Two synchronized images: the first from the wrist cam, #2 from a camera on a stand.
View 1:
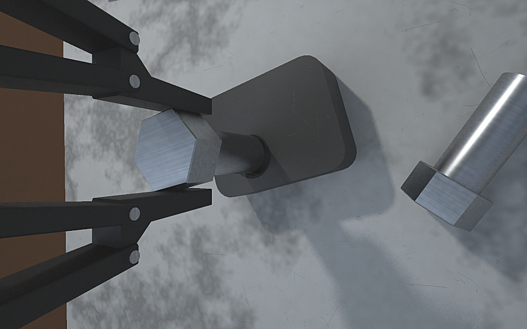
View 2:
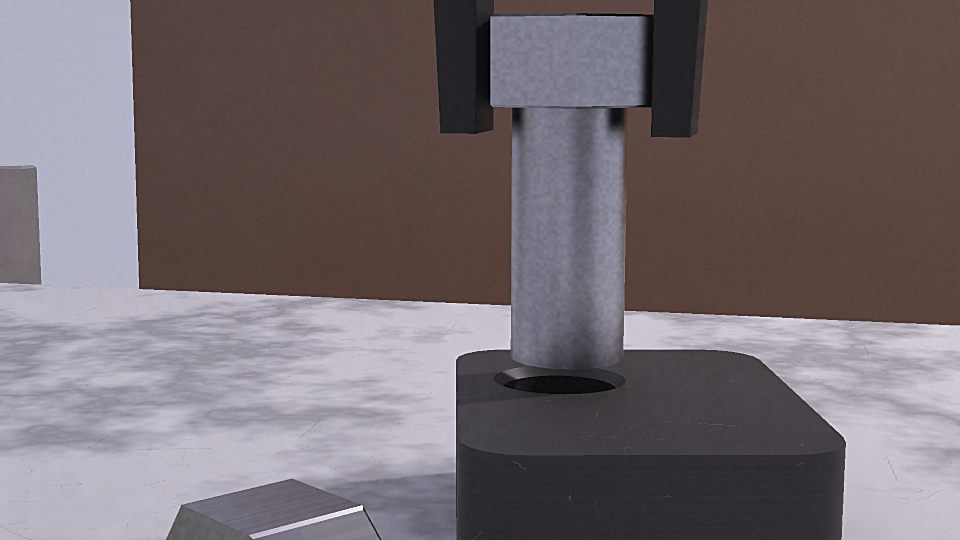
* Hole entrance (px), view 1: (250, 156)
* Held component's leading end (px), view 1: (247, 154)
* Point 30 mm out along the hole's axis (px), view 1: (223, 155)
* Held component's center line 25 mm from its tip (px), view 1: (224, 153)
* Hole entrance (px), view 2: (559, 378)
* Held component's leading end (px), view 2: (566, 356)
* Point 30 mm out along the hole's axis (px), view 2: (561, 241)
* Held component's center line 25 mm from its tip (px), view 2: (568, 241)
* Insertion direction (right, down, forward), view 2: [-0.01, 0.99, 0.14]
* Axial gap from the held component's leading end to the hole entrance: 5 mm
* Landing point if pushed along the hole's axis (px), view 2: (566, 379)
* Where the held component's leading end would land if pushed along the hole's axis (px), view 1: (251, 154)

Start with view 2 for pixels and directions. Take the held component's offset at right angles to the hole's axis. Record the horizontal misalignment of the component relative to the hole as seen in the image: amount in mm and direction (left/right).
2 mm right

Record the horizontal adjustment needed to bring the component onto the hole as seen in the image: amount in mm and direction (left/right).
2 mm left

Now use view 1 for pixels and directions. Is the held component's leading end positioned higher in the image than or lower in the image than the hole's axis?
Higher

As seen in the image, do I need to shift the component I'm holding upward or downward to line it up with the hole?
downward
